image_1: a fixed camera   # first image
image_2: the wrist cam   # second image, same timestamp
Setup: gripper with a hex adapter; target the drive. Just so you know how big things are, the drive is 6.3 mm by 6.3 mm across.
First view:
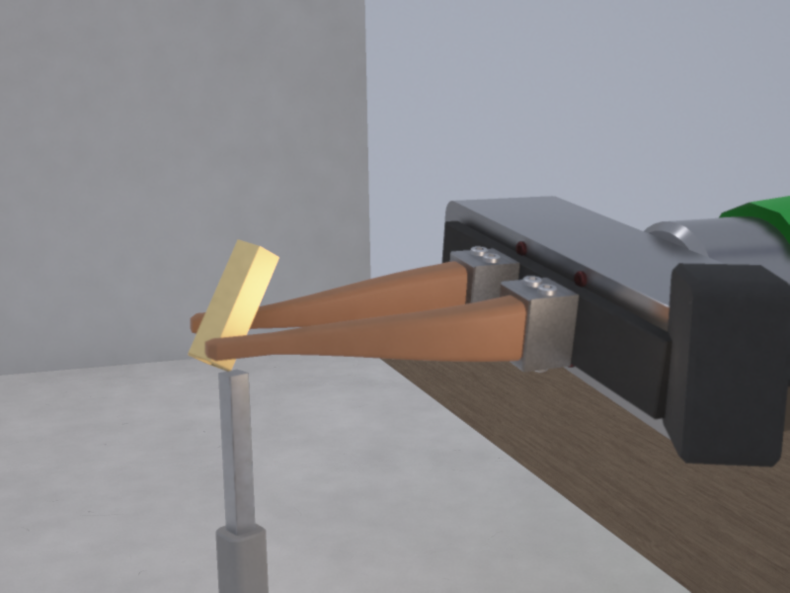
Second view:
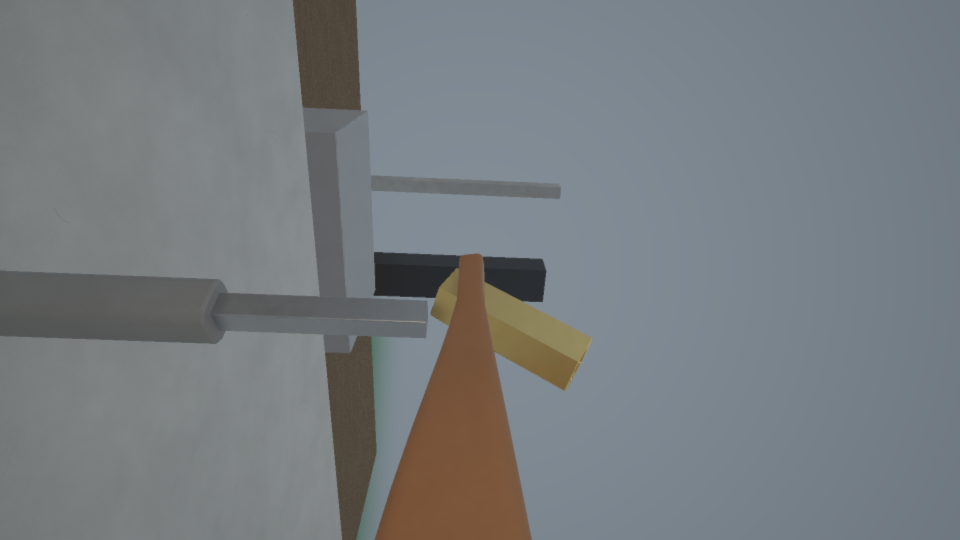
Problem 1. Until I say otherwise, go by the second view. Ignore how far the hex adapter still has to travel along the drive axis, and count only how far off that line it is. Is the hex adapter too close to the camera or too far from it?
Too far
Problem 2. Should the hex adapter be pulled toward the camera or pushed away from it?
pulled
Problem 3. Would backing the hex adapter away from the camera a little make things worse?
Yes
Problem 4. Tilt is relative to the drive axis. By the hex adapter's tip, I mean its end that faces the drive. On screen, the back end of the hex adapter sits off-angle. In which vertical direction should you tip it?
Up
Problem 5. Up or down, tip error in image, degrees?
Up 25.0°
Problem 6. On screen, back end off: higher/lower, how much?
Lower, 25.0°
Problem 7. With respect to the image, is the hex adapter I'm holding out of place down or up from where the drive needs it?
up
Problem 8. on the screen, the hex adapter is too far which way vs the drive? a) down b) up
b
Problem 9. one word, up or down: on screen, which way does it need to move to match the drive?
down
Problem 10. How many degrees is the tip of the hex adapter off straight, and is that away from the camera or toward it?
19.0°, away from the camera
